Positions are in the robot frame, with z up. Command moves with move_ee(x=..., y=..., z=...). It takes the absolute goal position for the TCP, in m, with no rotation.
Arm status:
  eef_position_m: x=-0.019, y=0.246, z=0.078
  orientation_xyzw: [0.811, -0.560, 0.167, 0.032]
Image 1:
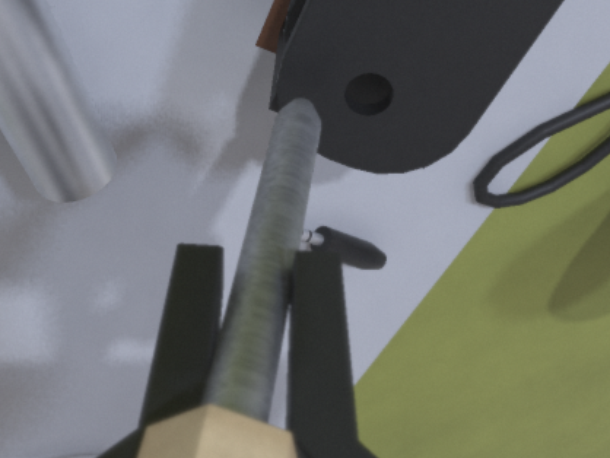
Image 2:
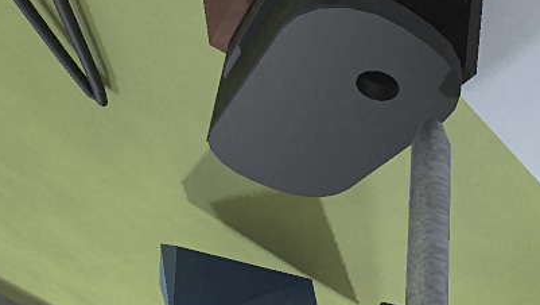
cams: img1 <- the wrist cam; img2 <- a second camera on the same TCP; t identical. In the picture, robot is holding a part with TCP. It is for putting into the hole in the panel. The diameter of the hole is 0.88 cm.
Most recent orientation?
[0.811, -0.560, 0.167, 0.032]
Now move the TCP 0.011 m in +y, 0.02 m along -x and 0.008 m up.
move_ee(x=-0.039, y=0.257, z=0.086)
